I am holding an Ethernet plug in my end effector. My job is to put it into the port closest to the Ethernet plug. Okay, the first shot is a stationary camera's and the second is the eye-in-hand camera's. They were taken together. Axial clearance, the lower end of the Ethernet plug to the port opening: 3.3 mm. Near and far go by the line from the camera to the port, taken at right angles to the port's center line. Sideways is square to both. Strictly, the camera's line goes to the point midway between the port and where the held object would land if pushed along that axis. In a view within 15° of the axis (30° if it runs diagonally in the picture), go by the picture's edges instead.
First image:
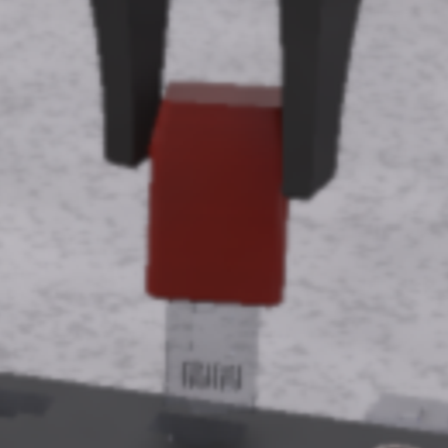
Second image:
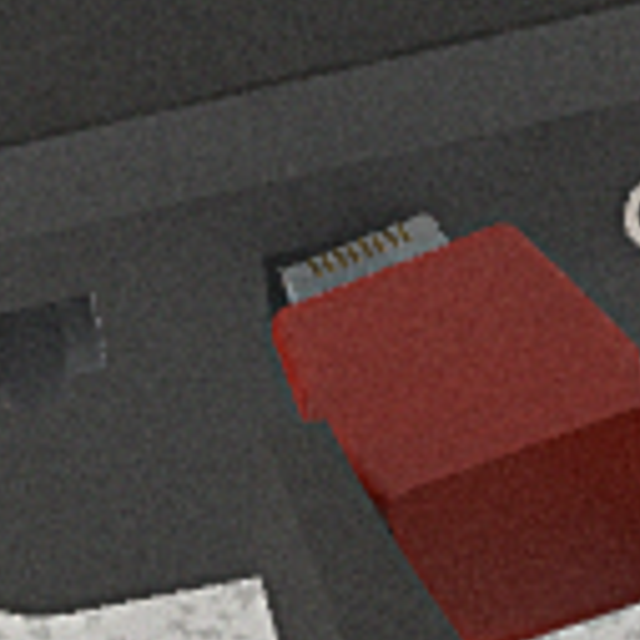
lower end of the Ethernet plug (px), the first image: (210, 401)
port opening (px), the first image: (198, 427)
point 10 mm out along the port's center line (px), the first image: (201, 354)
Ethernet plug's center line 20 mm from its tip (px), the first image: (217, 251)
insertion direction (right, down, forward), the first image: [0.00, 0.97, 0.23]
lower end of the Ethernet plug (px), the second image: (364, 278)
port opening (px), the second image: (341, 278)
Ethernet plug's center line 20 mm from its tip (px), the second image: (436, 384)
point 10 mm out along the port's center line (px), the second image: (373, 333)
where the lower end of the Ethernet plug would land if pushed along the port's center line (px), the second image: (353, 261)
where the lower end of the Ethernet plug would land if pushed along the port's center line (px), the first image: (209, 425)

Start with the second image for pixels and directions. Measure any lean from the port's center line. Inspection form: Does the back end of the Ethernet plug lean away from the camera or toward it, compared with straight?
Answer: The back end leans 4° toward the camera.

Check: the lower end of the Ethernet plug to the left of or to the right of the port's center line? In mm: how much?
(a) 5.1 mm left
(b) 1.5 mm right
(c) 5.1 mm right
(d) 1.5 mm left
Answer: b

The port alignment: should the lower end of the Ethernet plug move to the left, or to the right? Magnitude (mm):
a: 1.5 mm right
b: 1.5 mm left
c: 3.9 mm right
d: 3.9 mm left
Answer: b

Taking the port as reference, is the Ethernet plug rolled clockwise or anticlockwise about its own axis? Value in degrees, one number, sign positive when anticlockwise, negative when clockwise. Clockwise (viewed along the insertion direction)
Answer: +11

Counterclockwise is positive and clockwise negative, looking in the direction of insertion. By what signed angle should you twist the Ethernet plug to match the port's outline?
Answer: -11°

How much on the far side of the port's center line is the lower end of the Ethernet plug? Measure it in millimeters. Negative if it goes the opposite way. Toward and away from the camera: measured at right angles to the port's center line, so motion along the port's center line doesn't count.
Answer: -0.8

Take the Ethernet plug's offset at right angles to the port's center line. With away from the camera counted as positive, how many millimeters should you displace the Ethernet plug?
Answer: 0.8 mm
